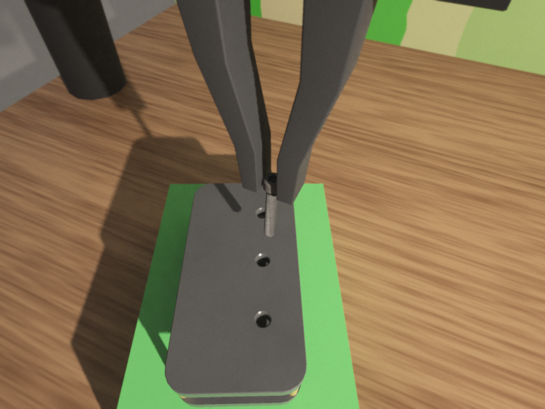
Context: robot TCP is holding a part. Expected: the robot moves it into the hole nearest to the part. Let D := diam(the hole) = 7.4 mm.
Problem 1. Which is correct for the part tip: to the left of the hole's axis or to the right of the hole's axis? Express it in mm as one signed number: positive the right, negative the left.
3.4

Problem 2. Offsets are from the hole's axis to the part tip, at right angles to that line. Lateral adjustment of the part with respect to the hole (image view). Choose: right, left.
Left

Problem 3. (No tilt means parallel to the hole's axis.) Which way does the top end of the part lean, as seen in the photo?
Right

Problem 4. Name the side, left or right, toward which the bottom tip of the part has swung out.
left

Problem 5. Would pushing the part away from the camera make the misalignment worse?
Yes

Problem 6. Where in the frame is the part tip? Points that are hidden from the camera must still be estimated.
(269, 232)

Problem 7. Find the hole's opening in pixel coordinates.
(262, 260)

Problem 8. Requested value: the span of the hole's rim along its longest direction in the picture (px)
13 px

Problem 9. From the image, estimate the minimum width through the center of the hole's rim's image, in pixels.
11 px

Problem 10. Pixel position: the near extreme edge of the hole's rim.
(262, 265)

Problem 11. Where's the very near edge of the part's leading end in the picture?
(269, 236)

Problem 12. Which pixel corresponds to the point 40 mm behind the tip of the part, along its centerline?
(273, 182)

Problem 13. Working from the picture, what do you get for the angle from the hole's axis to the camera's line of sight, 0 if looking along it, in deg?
30.0°

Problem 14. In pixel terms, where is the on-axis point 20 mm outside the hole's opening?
(262, 241)

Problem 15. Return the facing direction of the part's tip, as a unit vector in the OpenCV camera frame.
[-0.06, 0.66, 0.75]

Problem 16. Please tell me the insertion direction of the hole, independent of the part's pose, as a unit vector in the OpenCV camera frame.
[-0.02, 0.65, 0.76]

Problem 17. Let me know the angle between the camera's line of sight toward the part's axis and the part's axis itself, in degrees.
35.5°

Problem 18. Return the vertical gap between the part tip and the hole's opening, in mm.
18.4 mm

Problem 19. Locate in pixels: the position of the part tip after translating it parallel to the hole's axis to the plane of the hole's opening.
(268, 250)

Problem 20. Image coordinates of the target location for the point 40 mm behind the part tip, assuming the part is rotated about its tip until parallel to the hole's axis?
(270, 182)
